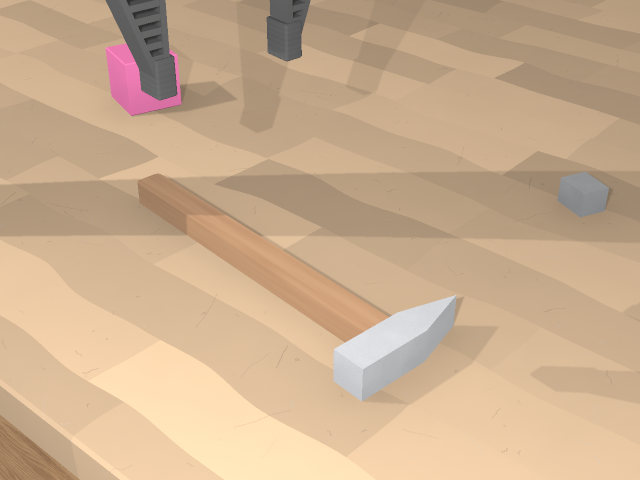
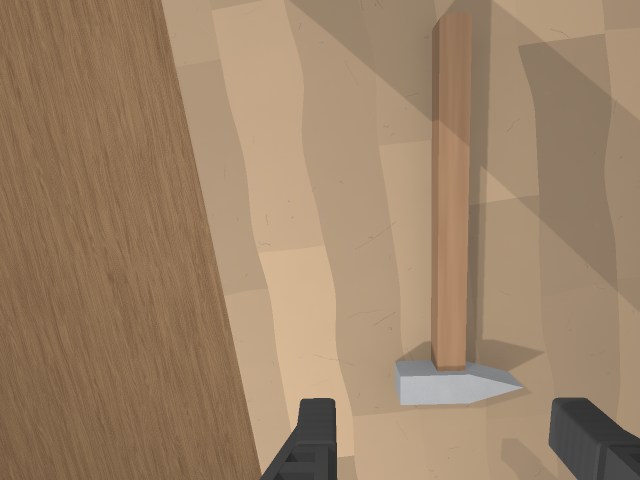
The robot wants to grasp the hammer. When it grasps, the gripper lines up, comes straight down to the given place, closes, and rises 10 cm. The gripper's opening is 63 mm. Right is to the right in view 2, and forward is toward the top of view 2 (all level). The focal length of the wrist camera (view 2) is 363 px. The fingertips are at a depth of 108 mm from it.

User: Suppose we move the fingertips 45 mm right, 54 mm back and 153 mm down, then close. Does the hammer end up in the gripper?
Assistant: Yes.

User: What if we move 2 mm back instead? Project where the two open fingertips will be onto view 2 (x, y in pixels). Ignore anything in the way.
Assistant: (335, 429) and (548, 429)

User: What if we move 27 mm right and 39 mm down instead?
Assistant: (401, 359) and (559, 359)

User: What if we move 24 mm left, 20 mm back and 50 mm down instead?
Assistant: (279, 389) and (421, 389)
